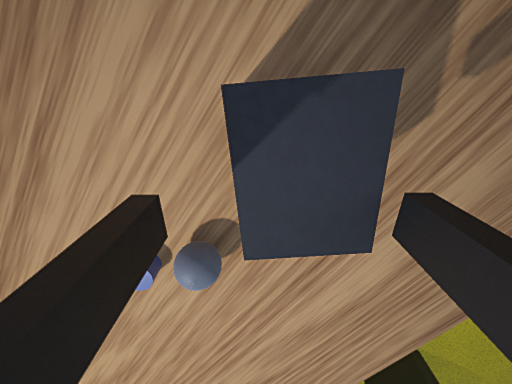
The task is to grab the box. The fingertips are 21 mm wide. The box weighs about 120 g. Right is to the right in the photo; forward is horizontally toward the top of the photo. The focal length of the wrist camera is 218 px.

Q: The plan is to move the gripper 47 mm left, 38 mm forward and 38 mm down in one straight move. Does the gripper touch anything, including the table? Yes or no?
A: Yes
